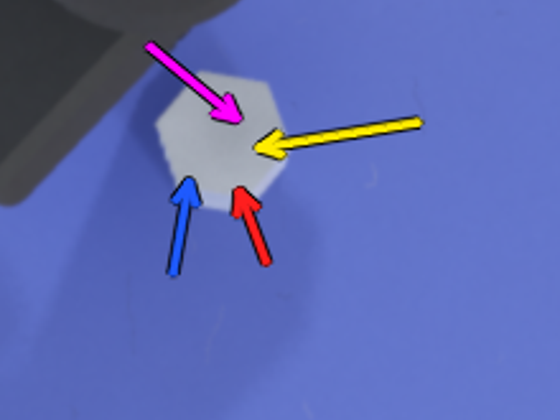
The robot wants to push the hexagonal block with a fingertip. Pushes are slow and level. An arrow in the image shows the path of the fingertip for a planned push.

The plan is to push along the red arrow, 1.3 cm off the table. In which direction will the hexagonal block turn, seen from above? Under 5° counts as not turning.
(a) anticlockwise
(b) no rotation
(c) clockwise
b
